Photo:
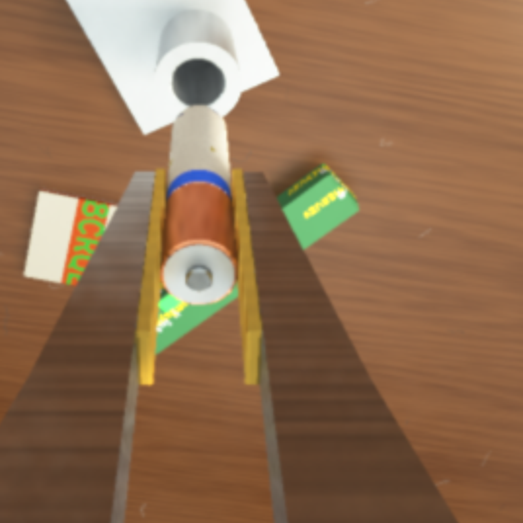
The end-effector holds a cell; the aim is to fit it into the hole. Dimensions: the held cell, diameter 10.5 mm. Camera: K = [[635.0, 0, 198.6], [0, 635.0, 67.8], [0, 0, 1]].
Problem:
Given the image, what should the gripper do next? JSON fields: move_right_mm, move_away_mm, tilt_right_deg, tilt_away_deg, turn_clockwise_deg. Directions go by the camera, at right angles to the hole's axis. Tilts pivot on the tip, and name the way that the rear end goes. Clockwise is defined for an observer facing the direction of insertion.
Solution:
{"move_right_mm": 0.0, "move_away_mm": -0.2, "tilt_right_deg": 1, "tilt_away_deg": 1, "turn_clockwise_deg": 0}
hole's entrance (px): [197, 84]
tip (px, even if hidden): [199, 128]
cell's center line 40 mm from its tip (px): [199, 256]
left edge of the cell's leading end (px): [173, 129]
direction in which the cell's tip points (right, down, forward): [0.00, -0.35, 0.94]
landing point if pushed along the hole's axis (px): [197, 84]
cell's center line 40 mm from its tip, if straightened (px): [202, 259]
